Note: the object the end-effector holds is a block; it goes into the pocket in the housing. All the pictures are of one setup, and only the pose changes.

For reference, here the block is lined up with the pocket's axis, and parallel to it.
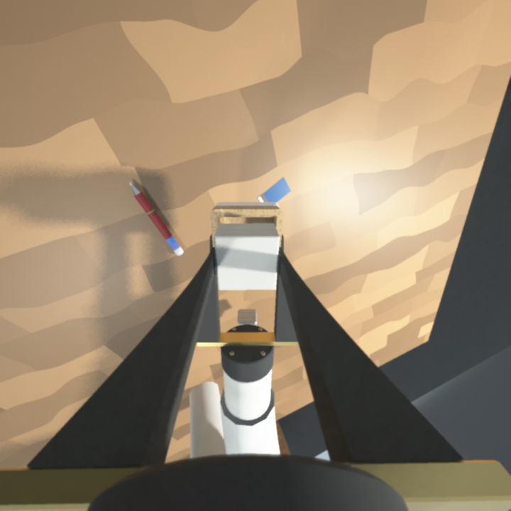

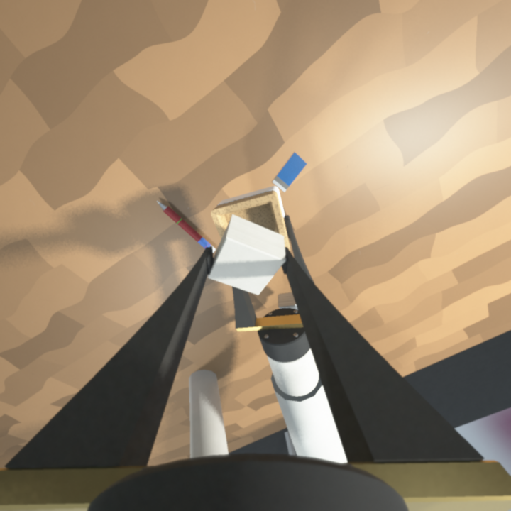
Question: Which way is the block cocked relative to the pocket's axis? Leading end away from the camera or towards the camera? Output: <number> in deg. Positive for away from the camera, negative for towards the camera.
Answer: -7
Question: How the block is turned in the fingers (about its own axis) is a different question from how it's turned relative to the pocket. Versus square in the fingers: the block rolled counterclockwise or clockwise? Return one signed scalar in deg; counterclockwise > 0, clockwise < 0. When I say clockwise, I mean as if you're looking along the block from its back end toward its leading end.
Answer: -24
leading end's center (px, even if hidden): (247, 244)

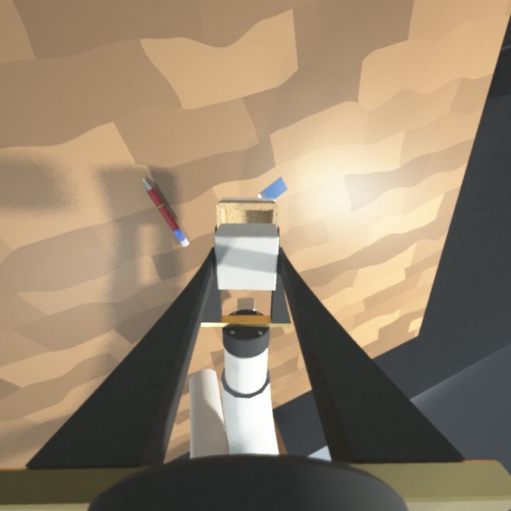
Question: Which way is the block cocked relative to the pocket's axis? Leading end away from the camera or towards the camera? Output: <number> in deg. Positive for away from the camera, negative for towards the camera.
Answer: 0
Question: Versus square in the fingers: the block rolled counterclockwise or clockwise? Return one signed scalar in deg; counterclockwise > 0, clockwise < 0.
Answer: 0
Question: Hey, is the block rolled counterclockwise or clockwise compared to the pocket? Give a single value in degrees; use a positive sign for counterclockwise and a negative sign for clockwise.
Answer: 1
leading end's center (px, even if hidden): (248, 247)

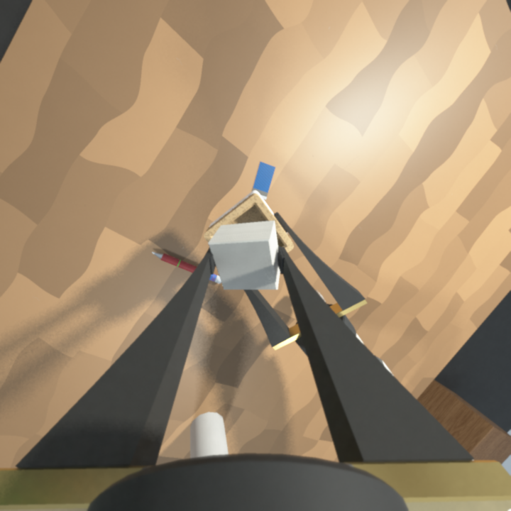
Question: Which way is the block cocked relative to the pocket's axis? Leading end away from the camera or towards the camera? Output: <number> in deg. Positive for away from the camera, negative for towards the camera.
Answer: -9
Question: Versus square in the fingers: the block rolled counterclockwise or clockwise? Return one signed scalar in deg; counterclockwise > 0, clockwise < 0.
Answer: 11
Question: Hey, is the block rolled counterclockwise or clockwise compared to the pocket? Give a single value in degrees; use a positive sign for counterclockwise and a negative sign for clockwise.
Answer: -27
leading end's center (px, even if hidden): (251, 246)

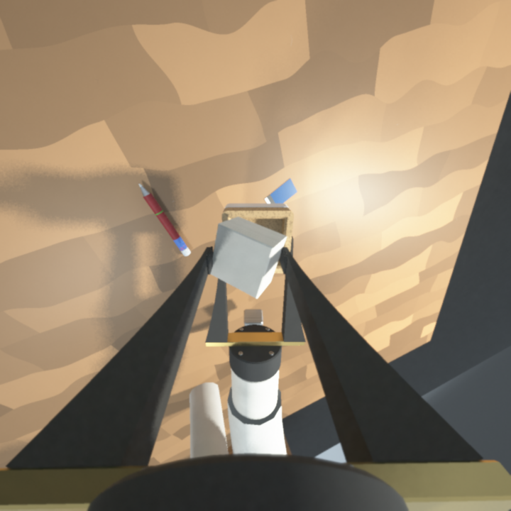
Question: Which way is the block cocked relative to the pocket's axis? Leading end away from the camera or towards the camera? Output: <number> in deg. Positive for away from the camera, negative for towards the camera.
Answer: 8
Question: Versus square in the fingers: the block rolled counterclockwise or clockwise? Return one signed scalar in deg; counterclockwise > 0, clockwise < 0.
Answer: -15
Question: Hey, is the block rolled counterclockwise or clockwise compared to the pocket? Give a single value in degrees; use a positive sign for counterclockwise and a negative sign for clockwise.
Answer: -14
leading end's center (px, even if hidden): (255, 249)

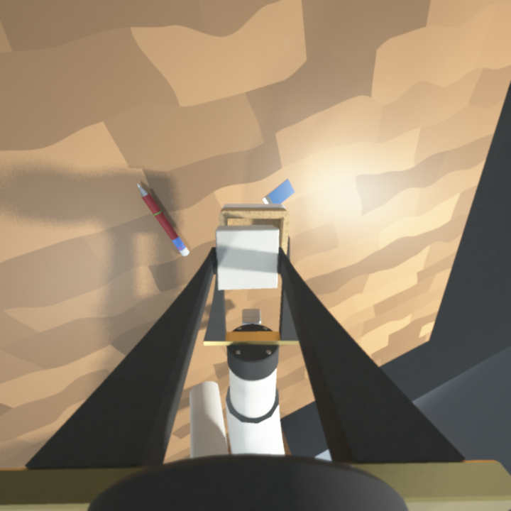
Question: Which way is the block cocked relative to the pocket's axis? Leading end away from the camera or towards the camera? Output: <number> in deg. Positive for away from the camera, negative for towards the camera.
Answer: 12
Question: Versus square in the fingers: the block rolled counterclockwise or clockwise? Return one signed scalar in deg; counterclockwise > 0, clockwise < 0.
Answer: 0
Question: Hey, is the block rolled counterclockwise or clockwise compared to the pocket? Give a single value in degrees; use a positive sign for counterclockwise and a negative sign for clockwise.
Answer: 0
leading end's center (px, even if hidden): (245, 250)

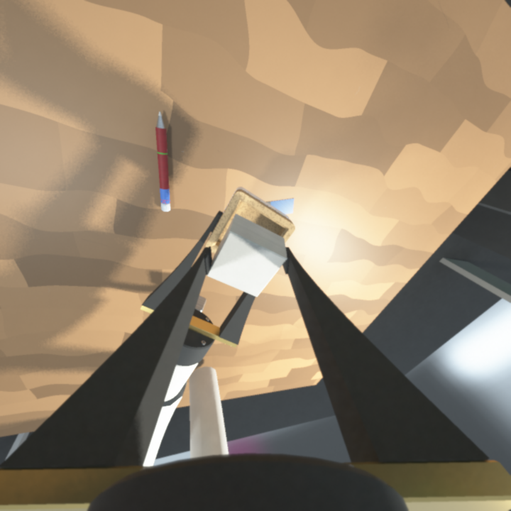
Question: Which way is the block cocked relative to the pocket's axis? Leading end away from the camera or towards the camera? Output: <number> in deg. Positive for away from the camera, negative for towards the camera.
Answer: -8
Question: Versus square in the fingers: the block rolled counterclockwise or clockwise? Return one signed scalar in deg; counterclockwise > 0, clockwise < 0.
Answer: -27
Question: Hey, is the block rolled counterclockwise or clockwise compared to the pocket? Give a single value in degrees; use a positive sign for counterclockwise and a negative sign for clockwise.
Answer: 4
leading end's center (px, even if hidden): (248, 246)

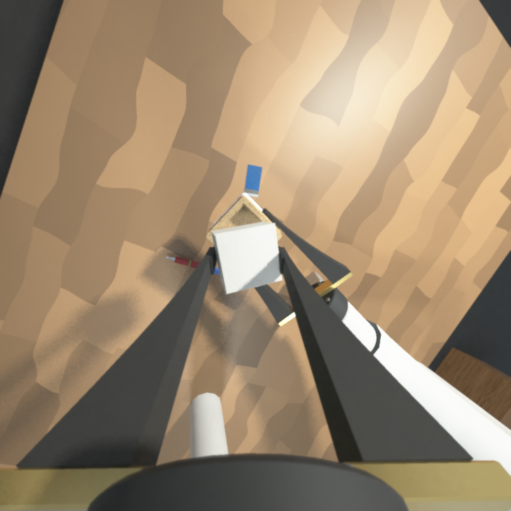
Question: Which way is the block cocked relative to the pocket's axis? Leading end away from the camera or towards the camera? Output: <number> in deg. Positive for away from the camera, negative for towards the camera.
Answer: 16
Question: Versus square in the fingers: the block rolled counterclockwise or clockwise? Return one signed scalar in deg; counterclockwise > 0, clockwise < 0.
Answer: 9
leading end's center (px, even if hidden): (241, 251)
